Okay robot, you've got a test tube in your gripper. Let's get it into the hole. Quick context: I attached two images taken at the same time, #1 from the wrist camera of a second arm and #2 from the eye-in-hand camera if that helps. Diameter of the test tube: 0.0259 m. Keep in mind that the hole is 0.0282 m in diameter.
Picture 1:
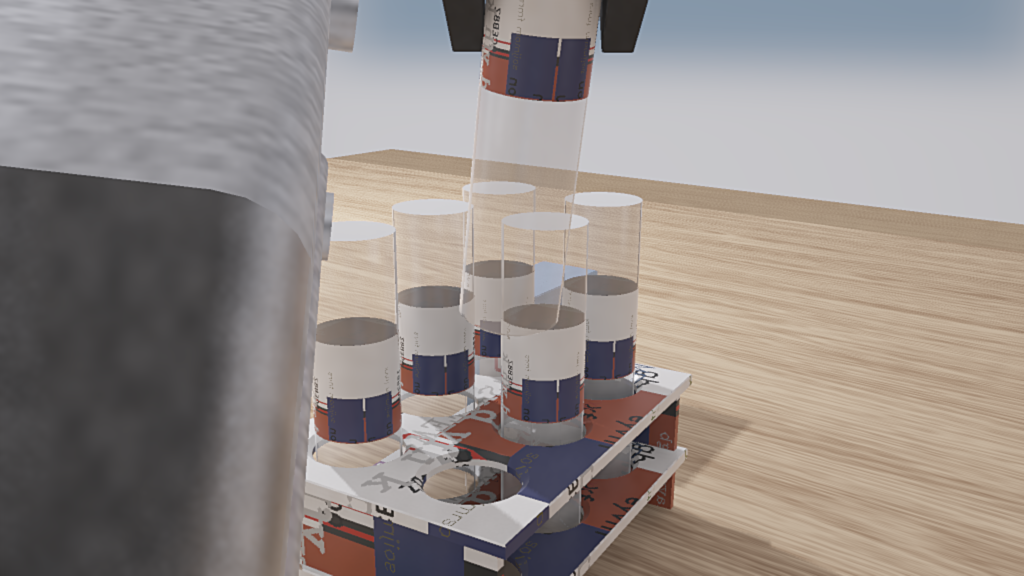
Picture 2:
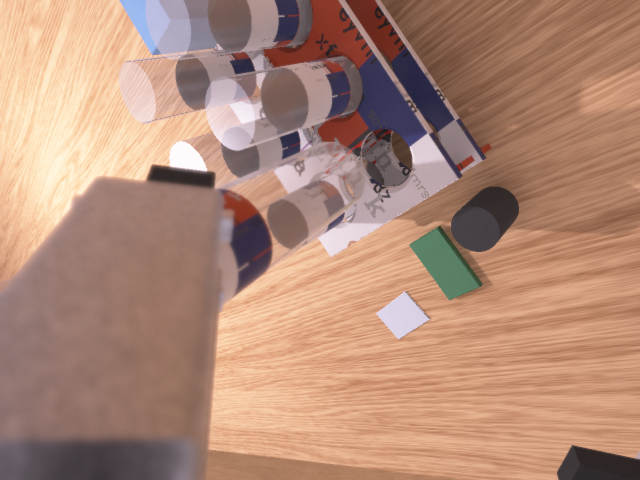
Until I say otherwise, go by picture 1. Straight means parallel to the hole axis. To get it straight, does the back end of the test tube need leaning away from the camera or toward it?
Away from the camera
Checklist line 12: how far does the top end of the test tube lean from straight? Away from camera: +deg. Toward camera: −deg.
-8°
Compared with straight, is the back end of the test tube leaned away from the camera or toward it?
Toward the camera
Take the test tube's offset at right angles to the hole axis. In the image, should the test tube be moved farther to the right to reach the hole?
No
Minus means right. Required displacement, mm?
9.9 mm
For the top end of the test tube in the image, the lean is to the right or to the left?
right
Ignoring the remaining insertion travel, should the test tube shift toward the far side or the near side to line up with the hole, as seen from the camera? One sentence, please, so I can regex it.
It should shift toward the far side.
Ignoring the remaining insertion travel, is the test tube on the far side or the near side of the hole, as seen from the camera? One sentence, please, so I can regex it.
It is on the near side.
